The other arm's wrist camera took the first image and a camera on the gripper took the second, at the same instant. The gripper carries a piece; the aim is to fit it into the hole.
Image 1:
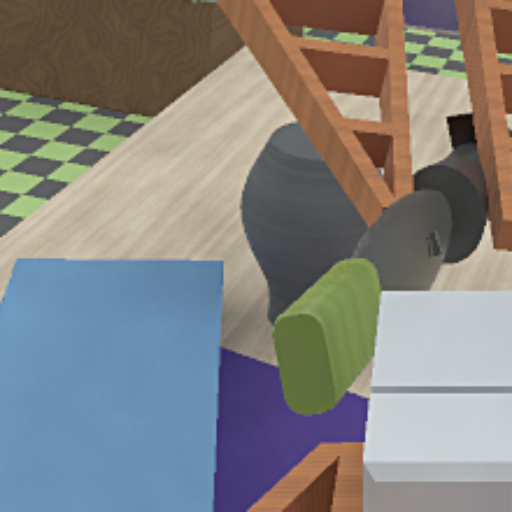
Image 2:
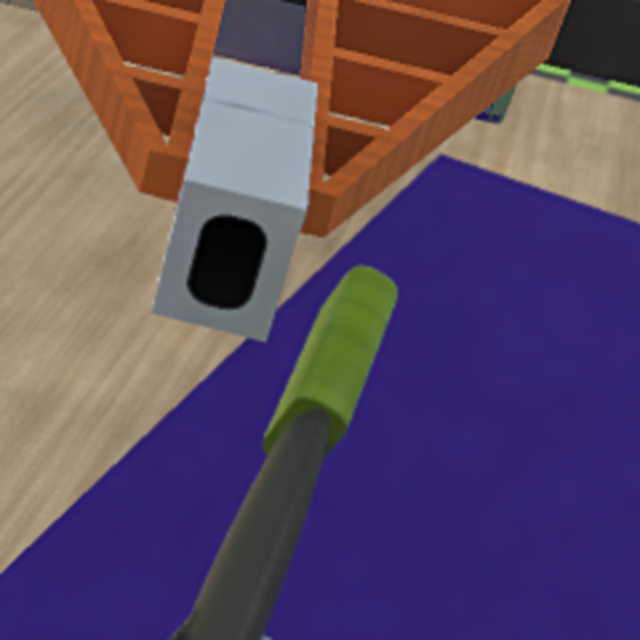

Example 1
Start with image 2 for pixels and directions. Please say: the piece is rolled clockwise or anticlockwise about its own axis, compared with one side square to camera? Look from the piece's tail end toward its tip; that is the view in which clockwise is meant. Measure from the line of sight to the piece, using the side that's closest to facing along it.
clockwise
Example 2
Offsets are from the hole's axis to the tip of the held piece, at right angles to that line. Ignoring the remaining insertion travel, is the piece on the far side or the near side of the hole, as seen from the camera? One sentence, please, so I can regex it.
It is on the far side.
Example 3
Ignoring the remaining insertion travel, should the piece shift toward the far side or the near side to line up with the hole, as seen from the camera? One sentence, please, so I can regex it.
It should shift toward the near side.
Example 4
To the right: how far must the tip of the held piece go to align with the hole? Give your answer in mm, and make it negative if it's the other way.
-11.6
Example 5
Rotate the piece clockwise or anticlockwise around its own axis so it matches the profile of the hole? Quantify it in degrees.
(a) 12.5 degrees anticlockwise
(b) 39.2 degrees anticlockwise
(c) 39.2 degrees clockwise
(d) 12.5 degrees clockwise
a
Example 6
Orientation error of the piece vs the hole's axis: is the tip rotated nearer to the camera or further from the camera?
nearer
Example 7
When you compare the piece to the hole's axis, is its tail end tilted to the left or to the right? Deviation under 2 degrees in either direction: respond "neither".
left
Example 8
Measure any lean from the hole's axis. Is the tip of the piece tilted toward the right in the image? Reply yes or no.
yes
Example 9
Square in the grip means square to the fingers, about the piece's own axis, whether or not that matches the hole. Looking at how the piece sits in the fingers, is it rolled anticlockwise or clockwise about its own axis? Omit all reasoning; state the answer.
clockwise
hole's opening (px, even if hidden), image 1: (447, 374)
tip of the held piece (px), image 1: (304, 364)
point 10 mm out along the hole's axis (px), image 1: (447, 316)
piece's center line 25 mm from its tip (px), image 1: (382, 278)
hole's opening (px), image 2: (226, 263)
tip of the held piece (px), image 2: (359, 301)
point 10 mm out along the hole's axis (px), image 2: (215, 332)
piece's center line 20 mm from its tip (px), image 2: (290, 468)
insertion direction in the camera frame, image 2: [0.14, -0.49, 0.86]
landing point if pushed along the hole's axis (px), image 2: (359, 293)
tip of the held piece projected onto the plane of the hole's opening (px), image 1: (302, 371)
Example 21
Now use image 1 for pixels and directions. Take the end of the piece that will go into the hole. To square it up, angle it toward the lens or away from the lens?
Away from the lens
